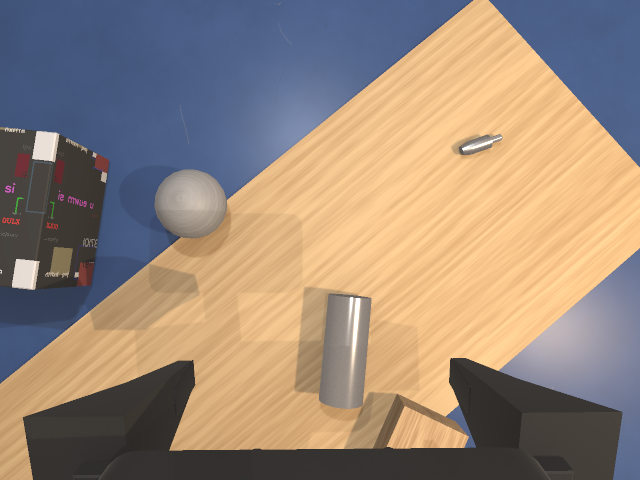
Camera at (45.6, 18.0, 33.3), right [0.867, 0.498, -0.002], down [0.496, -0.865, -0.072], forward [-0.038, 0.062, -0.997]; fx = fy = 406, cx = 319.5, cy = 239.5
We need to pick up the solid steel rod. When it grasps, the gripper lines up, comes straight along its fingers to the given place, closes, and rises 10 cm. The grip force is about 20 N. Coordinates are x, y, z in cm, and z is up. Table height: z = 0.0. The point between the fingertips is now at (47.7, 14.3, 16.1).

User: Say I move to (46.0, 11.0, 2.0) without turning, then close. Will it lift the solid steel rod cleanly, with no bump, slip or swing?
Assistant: No

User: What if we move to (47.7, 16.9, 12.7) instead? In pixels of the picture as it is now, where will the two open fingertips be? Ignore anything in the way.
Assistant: (242, 309) and (452, 307)

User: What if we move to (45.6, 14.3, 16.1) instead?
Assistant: (151, 347) and (405, 344)
